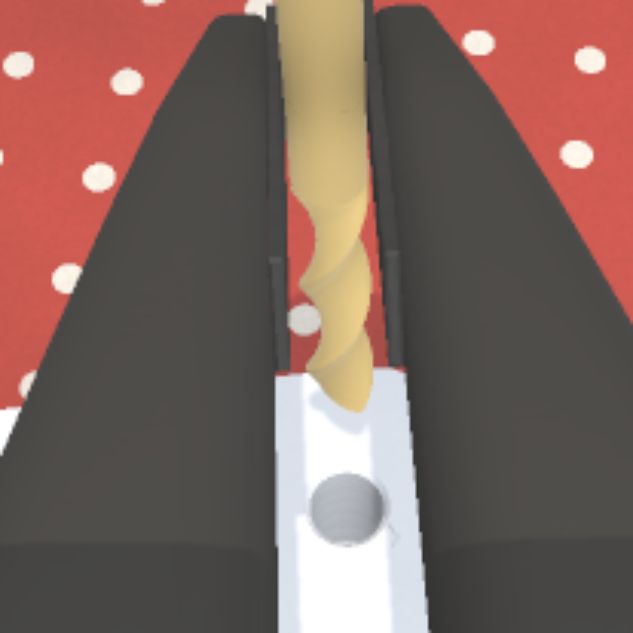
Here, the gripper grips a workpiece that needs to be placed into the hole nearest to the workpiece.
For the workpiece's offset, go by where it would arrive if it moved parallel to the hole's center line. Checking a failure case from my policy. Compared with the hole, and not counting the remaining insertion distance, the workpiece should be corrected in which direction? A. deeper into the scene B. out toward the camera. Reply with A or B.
B
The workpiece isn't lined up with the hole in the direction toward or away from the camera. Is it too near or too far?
Too far
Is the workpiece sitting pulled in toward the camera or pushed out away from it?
Pushed out away from the camera, 4.7 mm.
